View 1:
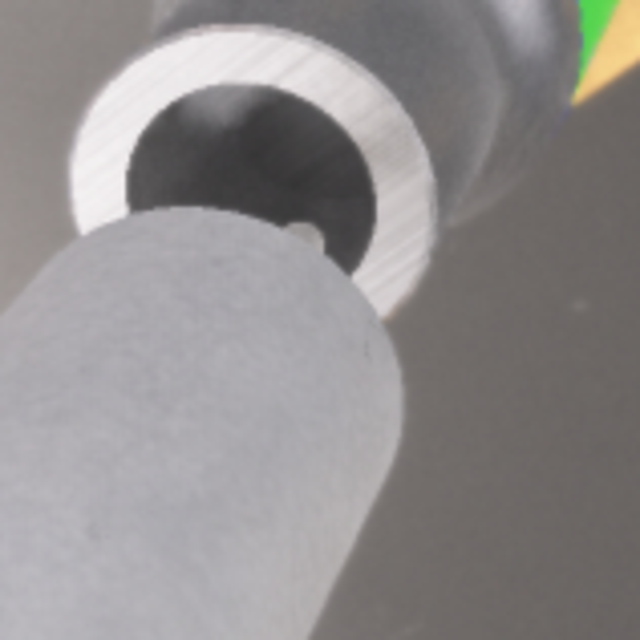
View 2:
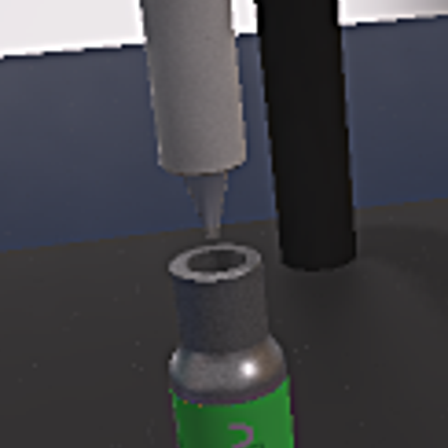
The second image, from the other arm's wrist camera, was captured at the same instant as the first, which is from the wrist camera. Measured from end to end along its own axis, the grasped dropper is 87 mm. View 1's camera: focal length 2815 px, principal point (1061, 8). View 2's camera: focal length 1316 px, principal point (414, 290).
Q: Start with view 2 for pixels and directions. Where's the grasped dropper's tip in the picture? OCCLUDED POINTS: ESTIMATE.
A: (212, 237)

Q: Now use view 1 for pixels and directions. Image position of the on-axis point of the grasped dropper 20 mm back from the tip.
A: (201, 396)

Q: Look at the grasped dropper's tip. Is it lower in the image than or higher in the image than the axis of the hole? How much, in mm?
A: 0.7 mm lower

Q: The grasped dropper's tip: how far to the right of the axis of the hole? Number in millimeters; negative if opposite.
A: 4.1

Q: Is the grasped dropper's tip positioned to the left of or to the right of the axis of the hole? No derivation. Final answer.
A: right

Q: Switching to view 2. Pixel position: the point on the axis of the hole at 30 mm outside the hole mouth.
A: (201, 140)

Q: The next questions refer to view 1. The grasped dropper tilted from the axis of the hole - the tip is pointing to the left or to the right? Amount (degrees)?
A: 0°

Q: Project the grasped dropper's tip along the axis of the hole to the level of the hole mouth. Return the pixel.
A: (322, 210)

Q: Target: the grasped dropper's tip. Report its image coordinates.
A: (302, 241)

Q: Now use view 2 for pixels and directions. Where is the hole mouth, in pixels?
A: (215, 261)

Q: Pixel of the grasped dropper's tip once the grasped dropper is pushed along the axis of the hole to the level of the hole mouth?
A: (214, 254)

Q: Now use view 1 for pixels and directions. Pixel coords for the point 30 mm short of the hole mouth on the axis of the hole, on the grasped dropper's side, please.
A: (81, 434)

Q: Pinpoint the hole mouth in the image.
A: (251, 200)

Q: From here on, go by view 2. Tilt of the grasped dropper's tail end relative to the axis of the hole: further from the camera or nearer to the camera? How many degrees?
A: 0°
